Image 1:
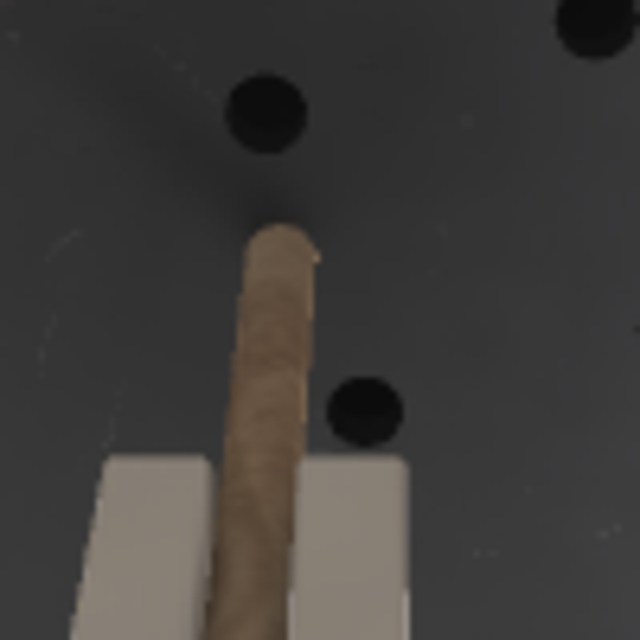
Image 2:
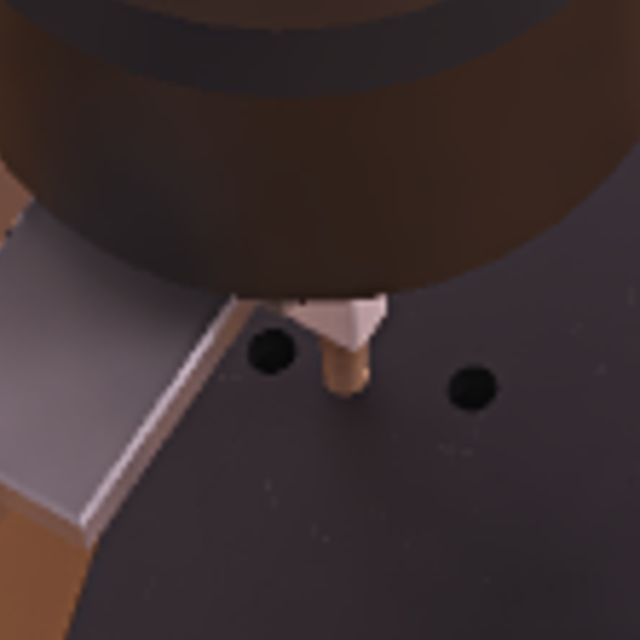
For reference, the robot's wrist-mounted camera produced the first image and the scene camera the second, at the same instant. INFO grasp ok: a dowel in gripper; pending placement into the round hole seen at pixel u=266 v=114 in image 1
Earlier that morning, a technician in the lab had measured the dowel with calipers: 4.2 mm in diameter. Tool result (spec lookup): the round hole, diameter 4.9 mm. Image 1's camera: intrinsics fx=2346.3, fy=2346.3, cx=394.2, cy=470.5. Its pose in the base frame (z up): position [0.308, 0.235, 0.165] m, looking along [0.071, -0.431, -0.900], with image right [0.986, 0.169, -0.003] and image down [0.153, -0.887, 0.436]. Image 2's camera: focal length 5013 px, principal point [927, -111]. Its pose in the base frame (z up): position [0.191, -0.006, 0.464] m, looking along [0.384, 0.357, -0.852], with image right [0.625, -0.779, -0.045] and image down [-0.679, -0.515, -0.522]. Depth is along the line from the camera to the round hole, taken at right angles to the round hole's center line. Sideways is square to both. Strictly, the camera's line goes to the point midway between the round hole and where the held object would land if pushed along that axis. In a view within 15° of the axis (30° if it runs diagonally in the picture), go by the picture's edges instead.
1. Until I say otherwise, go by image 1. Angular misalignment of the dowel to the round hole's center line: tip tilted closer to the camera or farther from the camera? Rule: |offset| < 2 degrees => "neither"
Closer

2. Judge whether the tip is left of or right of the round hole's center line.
Right

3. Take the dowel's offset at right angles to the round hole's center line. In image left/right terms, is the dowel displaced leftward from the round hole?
No

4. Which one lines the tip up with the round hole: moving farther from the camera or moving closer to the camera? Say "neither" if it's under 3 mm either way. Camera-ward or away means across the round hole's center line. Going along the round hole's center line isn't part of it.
Closer
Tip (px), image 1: [280, 256]
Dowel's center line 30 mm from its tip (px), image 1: [256, 538]
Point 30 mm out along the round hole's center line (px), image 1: [233, 302]
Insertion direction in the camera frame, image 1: [0.00, -0.44, 0.90]
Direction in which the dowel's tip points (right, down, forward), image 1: [0.00, -0.54, 0.84]
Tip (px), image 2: [346, 374]
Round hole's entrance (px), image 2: [271, 351]
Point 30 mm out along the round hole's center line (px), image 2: [220, 206]
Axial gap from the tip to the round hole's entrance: 2 mm
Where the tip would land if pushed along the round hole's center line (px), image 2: [348, 381]
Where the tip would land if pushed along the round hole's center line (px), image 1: [282, 247]
